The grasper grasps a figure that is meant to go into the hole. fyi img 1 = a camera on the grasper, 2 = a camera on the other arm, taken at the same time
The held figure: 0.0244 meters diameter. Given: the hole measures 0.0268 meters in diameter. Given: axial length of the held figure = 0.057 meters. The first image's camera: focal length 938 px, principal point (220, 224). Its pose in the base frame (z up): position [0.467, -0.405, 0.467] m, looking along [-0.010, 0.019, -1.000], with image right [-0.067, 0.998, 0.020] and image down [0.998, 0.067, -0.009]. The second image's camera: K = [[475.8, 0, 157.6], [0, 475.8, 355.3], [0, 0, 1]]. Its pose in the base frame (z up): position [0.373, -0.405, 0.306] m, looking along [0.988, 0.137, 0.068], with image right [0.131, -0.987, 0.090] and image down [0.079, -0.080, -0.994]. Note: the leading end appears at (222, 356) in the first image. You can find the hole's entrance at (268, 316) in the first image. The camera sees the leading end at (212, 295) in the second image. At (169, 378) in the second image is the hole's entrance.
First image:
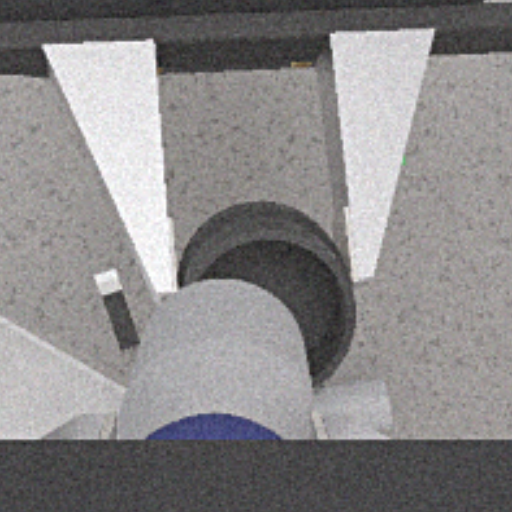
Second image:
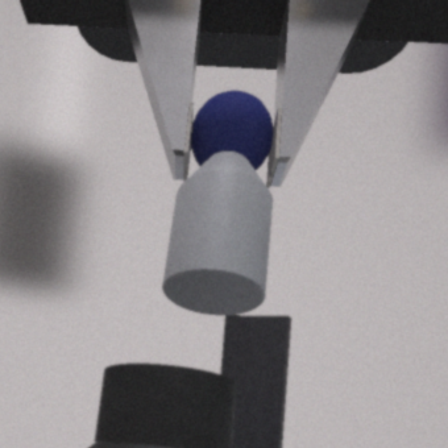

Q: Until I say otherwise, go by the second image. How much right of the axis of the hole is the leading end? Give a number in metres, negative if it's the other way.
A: 0.0080
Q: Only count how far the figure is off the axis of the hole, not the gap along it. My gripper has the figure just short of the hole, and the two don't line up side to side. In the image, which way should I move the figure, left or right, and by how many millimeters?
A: Left, 8.0 mm
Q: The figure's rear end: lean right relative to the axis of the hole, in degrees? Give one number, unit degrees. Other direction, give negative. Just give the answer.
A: 2
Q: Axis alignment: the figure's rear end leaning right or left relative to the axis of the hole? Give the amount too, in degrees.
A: Right, 2°
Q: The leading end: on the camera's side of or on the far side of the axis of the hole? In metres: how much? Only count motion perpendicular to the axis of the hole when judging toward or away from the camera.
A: Far side, 0.0008 m
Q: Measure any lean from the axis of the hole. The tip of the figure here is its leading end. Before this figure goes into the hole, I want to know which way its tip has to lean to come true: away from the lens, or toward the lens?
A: Away from the lens
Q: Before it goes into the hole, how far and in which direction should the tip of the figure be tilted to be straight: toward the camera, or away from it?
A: 4° away from the camera
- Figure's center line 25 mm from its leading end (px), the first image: (218, 430)
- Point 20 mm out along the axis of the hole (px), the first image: (276, 349)
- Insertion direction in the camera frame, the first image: [-0.01, -0.15, 0.99]
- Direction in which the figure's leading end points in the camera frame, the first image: [0.02, -0.22, 0.97]
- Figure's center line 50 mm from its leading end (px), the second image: (232, 126)
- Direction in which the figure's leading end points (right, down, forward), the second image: [-0.14, 0.95, -0.29]
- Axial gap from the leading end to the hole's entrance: 0.0210 m
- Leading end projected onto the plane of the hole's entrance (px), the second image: (205, 382)
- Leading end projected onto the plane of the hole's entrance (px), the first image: (220, 321)
